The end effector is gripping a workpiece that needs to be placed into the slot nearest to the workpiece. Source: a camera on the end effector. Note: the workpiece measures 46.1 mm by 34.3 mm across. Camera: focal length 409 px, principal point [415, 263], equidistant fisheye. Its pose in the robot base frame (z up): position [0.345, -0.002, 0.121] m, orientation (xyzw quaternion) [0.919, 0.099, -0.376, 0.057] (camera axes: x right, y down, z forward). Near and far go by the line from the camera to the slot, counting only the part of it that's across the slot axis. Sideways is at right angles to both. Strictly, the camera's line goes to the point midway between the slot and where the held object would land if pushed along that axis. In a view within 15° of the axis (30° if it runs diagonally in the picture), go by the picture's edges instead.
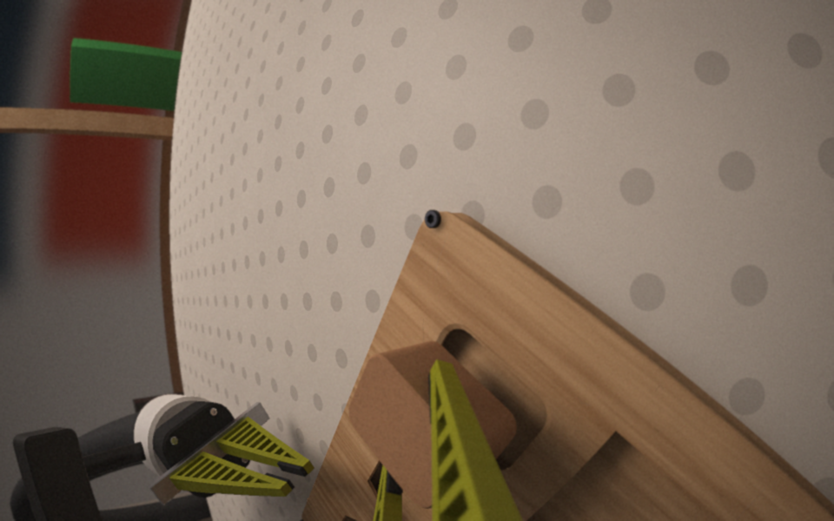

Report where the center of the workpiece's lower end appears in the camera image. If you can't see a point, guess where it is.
[453, 410]

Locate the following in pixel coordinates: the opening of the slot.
[476, 401]

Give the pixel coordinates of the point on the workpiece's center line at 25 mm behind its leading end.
[401, 433]

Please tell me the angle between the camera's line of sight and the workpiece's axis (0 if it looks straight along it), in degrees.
44°

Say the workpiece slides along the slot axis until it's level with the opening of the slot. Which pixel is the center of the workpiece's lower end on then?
[465, 405]

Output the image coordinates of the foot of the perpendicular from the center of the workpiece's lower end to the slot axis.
[464, 407]

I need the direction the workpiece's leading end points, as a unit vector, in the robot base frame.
[0.00, 0.00, -1.00]

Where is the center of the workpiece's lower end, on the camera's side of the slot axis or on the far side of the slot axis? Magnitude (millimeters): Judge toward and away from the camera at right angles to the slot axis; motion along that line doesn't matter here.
Far side, 5.5 mm

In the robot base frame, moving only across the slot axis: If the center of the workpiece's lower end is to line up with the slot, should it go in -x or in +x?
+x

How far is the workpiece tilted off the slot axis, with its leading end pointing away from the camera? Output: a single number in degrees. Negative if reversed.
0

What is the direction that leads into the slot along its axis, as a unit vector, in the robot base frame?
[0.00, 0.00, -1.00]

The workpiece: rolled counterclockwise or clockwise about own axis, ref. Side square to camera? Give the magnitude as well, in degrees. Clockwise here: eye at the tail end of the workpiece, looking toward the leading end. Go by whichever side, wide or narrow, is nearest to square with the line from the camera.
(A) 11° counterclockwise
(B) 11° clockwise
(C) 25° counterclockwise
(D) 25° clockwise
C

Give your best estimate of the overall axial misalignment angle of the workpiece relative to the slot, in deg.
0°
